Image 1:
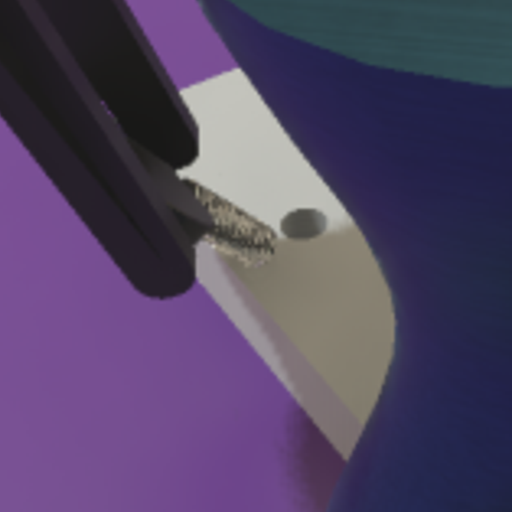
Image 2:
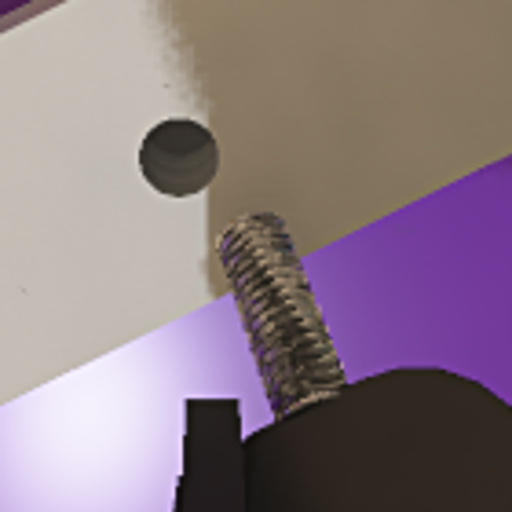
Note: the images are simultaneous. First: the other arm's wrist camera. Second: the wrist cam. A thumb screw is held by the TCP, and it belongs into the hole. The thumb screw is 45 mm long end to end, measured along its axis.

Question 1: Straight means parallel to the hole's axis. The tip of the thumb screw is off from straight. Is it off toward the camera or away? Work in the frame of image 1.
away
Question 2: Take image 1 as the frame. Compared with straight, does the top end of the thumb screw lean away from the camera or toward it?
toward
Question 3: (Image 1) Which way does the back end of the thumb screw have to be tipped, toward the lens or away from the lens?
Away from the lens
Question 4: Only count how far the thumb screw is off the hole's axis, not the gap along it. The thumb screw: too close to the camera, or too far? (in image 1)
Too close
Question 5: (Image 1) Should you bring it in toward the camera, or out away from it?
Out away from it
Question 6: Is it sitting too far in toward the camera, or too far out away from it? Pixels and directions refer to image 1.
Too far in toward the camera
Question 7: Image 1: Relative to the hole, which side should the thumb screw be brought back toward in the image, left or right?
Right
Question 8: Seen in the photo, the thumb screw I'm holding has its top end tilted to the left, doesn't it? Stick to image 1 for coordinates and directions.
Yes
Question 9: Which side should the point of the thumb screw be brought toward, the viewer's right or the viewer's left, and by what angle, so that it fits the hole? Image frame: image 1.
The viewer's left, 31.6°
